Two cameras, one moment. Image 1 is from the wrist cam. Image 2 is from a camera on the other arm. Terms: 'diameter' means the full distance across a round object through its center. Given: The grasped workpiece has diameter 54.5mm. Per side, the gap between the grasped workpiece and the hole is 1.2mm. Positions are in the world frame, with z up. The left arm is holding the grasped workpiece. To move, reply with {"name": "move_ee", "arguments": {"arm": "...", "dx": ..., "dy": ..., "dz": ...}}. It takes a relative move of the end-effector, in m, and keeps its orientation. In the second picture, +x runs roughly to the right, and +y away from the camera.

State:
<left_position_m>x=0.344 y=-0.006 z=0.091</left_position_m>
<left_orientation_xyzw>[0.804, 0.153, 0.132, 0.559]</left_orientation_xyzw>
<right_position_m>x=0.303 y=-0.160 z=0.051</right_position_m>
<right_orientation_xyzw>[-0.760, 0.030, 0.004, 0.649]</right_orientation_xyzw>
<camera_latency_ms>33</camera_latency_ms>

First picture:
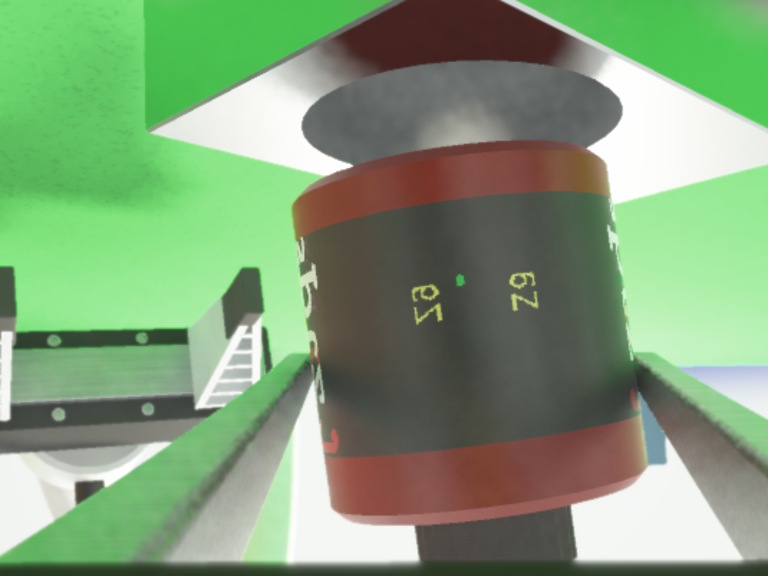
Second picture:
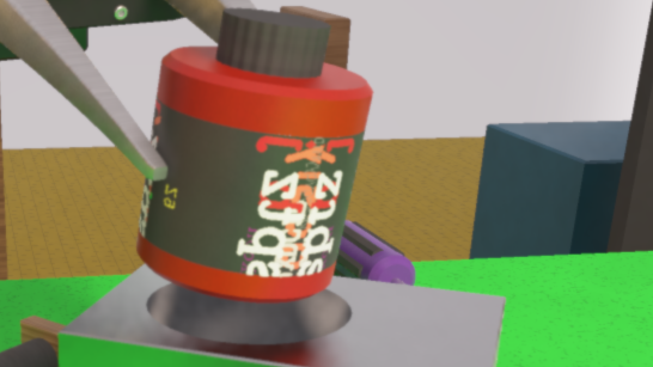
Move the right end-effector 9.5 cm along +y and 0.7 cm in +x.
{"name": "move_ee", "arguments": {"arm": "right", "dx": 0.007, "dy": 0.095, "dz": 0.000}}
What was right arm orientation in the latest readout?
[-0.760, 0.030, 0.004, 0.649]
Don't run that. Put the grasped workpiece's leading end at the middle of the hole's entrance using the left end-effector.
{"name": "move_ee", "arguments": {"arm": "left", "dx": 0.004, "dy": -0.003, "dz": -0.011}}
